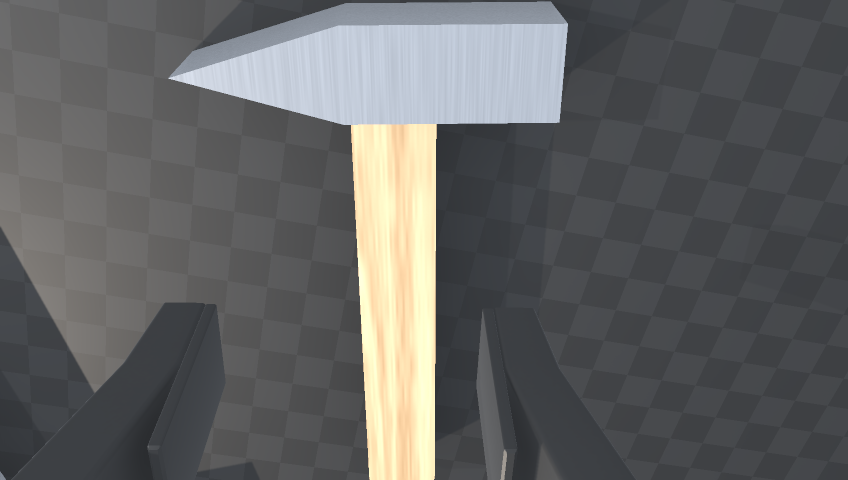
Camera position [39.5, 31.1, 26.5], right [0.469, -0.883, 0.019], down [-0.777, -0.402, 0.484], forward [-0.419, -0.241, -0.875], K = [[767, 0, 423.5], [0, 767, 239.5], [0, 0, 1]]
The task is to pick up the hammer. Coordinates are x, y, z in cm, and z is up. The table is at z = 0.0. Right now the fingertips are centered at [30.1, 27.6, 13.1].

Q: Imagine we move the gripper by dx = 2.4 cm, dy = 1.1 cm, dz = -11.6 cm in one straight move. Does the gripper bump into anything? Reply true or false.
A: true

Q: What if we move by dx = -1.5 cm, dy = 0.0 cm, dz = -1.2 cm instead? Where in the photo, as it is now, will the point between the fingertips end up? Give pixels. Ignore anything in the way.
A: [327, 360]

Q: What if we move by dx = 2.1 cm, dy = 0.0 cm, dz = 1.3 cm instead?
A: [394, 305]

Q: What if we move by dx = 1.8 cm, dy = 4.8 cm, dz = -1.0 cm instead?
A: [177, 162]

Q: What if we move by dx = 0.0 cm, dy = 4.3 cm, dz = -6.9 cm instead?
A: [227, 139]

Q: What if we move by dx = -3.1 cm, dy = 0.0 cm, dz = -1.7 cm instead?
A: [302, 392]

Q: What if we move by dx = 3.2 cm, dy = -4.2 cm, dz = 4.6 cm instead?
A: [659, 473]
